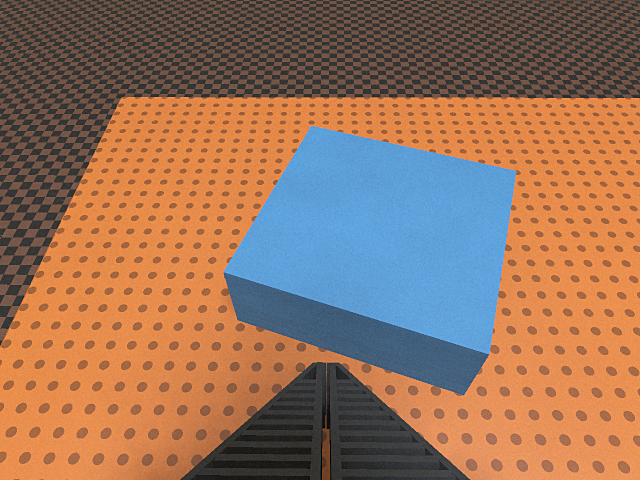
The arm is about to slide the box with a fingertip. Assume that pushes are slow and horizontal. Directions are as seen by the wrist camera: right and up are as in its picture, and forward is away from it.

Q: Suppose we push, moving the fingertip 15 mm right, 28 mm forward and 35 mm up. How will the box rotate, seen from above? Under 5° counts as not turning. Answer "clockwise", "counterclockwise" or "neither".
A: neither

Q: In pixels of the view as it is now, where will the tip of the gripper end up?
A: (362, 268)

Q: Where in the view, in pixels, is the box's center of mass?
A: (378, 244)
